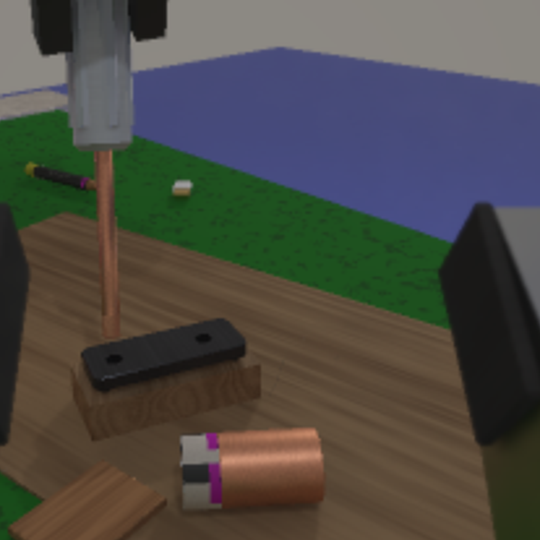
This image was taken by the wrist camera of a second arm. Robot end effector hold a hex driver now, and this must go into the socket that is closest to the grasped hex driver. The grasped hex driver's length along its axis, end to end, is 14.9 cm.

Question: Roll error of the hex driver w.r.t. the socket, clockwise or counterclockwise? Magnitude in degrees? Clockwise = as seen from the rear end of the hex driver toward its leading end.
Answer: Can't tell exactly from this view: probably between 38.0° clockwise and 26.0° counterclockwise. A closer look or another angle would help.

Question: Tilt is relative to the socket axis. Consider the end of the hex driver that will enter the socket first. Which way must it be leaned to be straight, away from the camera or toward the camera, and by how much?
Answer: Away from the camera, 15.7°

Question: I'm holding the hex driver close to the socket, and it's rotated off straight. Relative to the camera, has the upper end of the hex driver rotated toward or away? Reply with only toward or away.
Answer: away

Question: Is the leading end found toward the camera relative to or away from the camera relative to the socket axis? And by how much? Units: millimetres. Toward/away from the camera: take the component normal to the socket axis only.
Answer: toward, 0.1 mm

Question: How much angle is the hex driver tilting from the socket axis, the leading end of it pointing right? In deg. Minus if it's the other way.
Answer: -1.4

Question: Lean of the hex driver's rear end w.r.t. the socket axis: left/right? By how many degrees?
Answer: right, 1.4°
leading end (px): [112, 337]
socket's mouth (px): [114, 359]
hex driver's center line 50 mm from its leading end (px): [106, 220]
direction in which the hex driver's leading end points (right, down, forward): [0.04, 1.00, 0.05]
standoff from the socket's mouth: 10.7 mm
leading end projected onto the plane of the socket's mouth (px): [113, 359]
